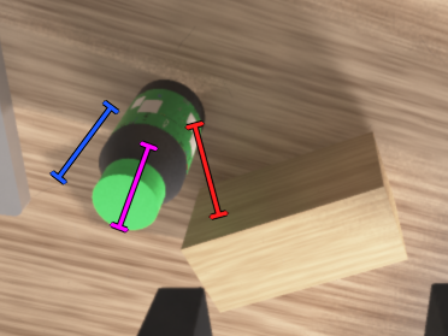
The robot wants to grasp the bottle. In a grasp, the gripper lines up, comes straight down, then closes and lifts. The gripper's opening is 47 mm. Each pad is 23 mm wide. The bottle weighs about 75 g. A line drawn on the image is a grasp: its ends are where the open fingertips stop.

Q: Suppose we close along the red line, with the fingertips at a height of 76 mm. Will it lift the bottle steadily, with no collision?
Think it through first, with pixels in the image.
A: Open fingertips: (194, 125) and (218, 215)
Way in: clear.
Between the pads: nothing. They close 5 mm to the side of it.
Answer: No
